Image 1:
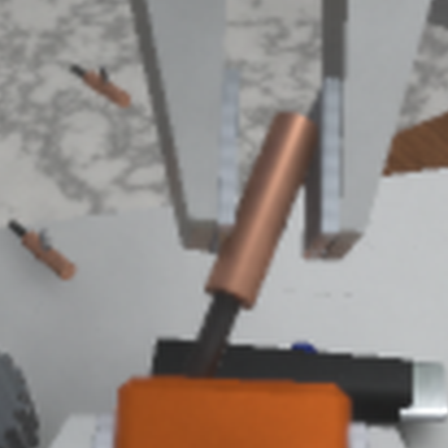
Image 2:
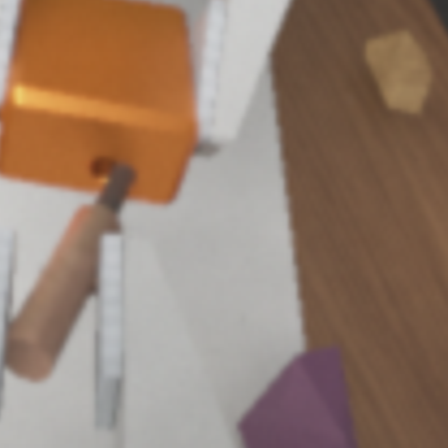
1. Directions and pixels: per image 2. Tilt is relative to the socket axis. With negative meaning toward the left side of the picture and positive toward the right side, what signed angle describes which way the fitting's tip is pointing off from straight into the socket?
+18.7°

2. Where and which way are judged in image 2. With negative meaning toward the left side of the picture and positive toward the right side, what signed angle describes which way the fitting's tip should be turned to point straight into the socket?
-18.7°

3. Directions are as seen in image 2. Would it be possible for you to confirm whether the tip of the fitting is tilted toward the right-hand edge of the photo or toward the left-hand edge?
It is tilted toward the right-hand edge.

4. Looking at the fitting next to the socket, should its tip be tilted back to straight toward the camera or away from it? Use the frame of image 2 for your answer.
Its tip should be tilted back toward the camera.

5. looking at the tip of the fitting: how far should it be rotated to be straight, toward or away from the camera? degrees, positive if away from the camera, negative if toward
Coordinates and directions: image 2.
-1.9°

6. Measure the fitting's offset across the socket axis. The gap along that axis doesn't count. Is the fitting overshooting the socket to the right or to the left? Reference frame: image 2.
right

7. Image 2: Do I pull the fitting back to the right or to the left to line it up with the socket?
left
